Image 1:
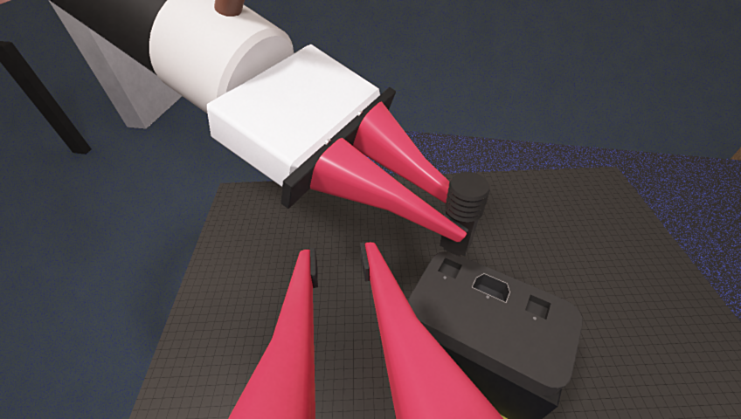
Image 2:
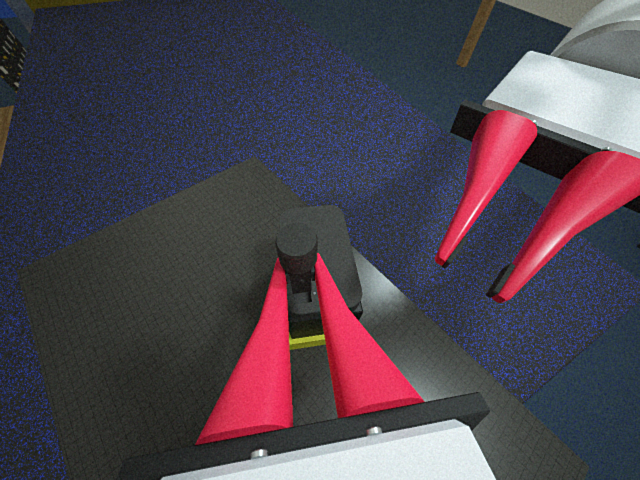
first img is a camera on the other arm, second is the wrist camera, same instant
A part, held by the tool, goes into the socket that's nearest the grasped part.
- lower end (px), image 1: [454, 250]
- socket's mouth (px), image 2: [302, 294]
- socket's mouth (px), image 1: [450, 268]
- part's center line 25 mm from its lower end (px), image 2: [299, 268]
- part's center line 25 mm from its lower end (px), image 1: [460, 225]
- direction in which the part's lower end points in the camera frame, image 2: [-0.03, 0.56, 0.83]
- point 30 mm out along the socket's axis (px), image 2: [300, 278]
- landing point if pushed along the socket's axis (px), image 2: [302, 294]
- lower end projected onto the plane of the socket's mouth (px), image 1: [450, 267]
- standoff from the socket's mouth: 20 mm
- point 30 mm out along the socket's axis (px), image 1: [456, 240]
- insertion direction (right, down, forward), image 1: [0.02, 0.68, 0.74]
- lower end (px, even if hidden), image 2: [301, 284]

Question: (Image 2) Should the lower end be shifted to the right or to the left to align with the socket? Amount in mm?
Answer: 0 mm

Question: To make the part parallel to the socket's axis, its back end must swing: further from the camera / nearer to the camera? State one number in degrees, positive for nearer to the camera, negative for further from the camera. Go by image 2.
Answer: 0

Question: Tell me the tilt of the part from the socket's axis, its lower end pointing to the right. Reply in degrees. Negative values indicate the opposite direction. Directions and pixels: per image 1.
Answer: 0

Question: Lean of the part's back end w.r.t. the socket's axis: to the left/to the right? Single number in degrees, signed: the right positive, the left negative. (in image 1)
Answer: 0
